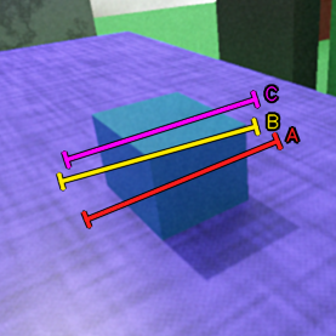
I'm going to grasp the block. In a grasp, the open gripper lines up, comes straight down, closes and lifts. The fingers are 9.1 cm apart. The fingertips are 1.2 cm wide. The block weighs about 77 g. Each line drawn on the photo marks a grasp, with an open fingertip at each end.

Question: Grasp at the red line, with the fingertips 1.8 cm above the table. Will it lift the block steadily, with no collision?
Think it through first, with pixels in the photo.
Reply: Open fingertips: (86, 219) and (277, 141)
Way in: clear.
The fingers overlap it by 1.9 cm from their tips.
Width at the pads: 4.2 cm
Once gripped, the pads press on it head-on.
Weight: about 77 g
Center of mass: (170, 157), 2.0 cm horizontally from the middle of where it's gripped
The pads can hold that.
Answer: Yes.
